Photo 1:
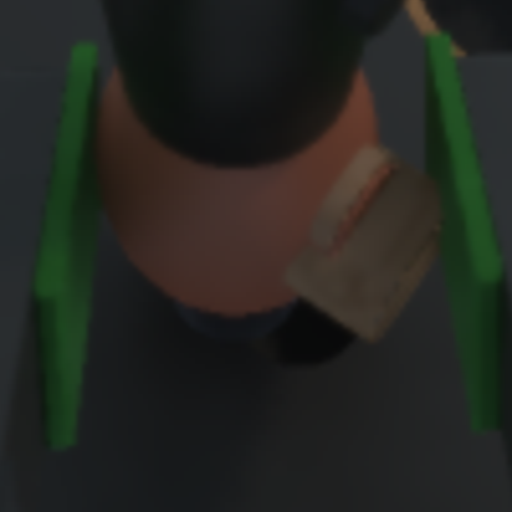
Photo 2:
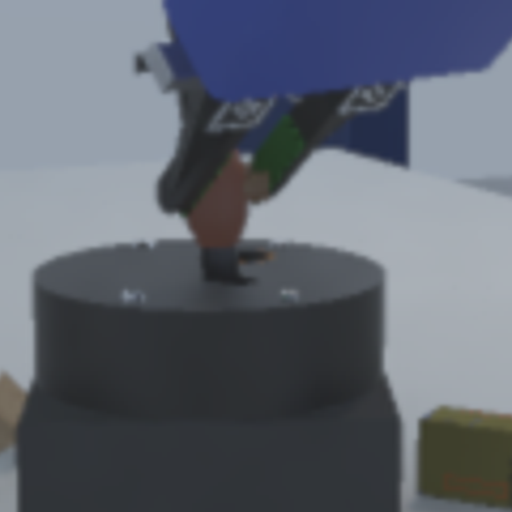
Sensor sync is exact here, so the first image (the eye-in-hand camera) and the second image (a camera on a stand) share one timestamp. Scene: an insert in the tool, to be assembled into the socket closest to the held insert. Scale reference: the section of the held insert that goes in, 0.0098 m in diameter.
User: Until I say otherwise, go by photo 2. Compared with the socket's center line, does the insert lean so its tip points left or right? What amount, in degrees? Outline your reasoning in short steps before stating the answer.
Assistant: Tip at (221, 280)
20 mm back along its center line: (215, 203)
If it were straight, that would be at (221, 204)
The difference has a component of 5.8 px left
At about 3.89 px/mm, that's 5.8 / 3.89 = 1.5 mm
Its back end leans asin(1.5 / 20) = 4° that way, so its tip points right
Answer: right, 4°

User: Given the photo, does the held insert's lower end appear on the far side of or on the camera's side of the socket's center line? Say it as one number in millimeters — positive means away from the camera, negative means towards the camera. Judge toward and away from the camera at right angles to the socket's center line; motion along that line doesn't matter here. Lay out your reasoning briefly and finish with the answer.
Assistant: Photo 2: tip at (221, 280), socket at (239, 280)
Photo 1: tip at (235, 279), socket at (299, 297)
Let g be the gap along the axis, d the offset away from photo 2's camera, and s the offset to the right in photo 2
s ≈ -4.6 mm
In photo 2 it looks 0.2 mm out along the axis: 0.98 g + 0.21 d = 0.2
In photo 1 it looks 0.5 mm out along the axis: 0.23 g + 0.88 d - 0.42 s = 0.5
Solving: g = 0.6 mm, d = -1.8 mm
Answer: -1.8

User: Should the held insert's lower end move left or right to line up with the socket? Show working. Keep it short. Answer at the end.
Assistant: Tip at (221, 280), socket at (239, 280)
Gap along the axis ≈ 0.7 mm
Pushed straight in, it lands at (221, 282)
Its miss has a component of 17.8 px left
Scale that way ≈ 3.85 px/mm
Offset = 17.8 / 3.85 = 4.6 mm
Answer: right

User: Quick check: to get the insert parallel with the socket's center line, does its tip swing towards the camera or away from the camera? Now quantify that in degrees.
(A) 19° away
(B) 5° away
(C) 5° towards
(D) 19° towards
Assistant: B
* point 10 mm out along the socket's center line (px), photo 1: (305, 263)
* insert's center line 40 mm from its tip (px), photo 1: (238, 29)
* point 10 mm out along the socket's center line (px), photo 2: (239, 243)
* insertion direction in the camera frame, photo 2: [-0.02, 0.98, 0.18]
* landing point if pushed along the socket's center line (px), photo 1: (235, 281)

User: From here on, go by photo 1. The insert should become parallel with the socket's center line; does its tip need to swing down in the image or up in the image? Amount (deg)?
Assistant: up, 7°

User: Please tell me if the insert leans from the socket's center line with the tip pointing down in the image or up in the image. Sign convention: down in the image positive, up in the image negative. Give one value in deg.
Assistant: 7
